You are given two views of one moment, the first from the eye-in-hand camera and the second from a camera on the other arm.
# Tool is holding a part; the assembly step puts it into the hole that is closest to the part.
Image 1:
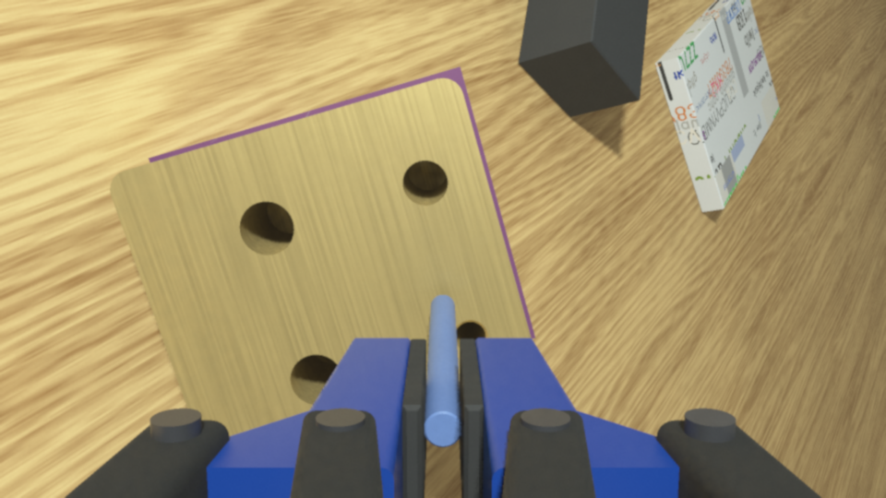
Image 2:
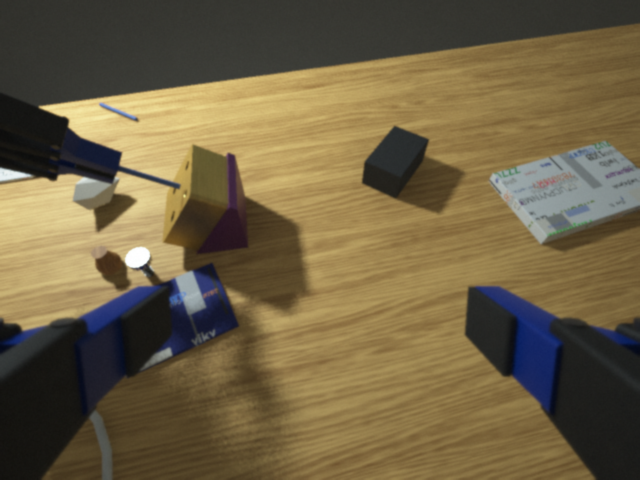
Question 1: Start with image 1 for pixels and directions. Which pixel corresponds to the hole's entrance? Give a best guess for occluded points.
(470, 337)

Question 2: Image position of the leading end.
(442, 306)

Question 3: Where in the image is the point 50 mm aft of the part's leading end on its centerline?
(442, 399)

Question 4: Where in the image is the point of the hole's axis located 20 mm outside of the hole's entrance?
(474, 370)

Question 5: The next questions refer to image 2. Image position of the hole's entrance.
(185, 193)

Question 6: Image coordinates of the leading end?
(179, 186)

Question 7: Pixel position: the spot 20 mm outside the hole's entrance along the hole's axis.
(159, 185)

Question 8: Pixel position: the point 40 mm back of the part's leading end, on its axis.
(126, 170)

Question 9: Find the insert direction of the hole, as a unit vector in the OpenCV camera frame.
[0.81, 0.22, 0.54]

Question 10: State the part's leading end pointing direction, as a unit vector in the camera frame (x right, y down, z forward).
[0.81, 0.22, 0.54]

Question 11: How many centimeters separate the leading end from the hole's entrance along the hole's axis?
0.39 cm

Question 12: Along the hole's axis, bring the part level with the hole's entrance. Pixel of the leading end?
(184, 188)

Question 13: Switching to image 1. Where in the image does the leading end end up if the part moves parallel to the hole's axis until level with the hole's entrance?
(442, 301)

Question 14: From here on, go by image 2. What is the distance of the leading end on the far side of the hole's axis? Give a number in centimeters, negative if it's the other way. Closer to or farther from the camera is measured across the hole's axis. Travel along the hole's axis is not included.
0.82

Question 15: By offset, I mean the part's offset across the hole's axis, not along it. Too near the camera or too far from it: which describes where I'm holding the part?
Too far from it.

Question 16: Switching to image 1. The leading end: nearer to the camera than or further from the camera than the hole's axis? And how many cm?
nearer, 0.76 cm
